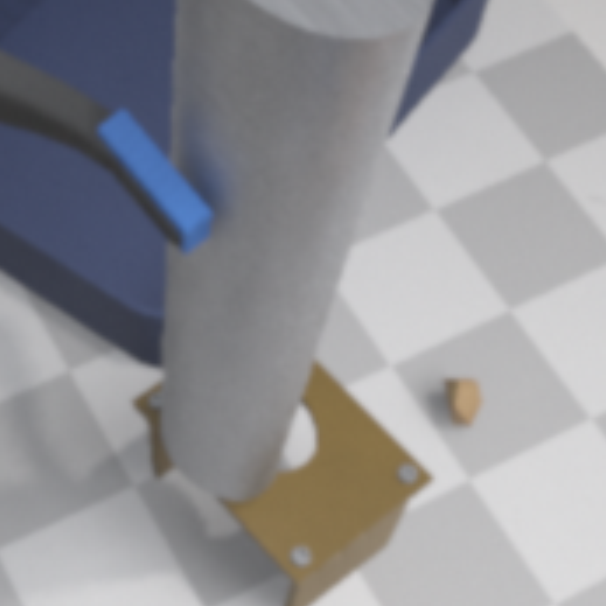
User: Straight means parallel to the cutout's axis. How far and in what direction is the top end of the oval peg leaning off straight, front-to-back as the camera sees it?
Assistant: 3.3° toward the camera

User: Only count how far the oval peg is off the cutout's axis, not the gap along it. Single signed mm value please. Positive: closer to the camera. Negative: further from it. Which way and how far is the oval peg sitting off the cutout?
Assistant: 13

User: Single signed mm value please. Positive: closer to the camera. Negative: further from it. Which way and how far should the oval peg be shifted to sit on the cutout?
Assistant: -13

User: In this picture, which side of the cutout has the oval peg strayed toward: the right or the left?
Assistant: It has strayed toward the left.

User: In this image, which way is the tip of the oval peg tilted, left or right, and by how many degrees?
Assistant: Left, 3.4 degrees

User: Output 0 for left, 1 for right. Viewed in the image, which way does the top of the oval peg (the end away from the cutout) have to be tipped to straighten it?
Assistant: 0

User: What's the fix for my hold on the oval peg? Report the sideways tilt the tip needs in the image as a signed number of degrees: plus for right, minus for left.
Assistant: 3.4°
